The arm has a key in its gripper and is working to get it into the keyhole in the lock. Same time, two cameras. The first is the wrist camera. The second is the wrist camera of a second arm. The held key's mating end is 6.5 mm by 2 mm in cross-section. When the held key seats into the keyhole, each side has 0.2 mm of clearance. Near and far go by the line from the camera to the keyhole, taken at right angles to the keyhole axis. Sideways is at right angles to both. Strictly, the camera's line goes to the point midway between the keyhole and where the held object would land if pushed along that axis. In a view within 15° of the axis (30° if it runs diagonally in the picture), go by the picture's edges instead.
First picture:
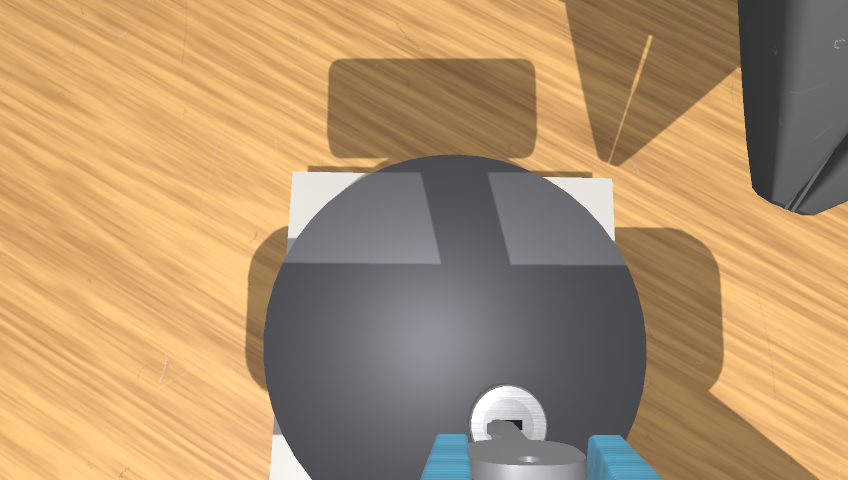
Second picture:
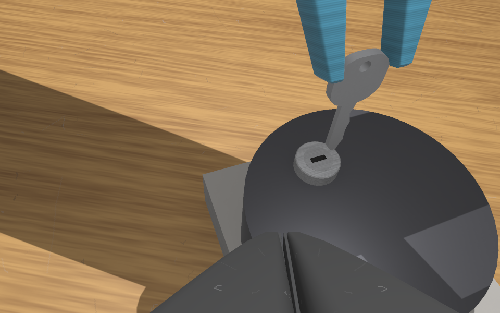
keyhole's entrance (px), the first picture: (508, 425)
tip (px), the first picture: (496, 424)
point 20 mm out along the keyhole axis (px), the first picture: (522, 439)
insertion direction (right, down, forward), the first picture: [0.00, 0.20, 0.98]
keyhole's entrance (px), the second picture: (318, 158)
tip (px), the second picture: (331, 147)
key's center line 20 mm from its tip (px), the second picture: (344, 112)
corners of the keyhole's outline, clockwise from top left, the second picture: (309, 158), (324, 154), (326, 158), (312, 163)
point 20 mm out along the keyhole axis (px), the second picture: (329, 127)
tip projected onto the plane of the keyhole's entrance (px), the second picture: (327, 158)
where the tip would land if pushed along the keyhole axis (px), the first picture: (493, 419)
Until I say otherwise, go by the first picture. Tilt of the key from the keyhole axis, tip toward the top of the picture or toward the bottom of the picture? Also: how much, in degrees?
1.1° up
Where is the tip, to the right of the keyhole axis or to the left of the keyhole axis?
left
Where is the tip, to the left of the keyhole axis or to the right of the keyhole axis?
left
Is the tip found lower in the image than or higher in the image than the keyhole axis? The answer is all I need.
higher
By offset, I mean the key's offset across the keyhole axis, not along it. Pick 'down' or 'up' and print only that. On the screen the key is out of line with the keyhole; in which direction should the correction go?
down
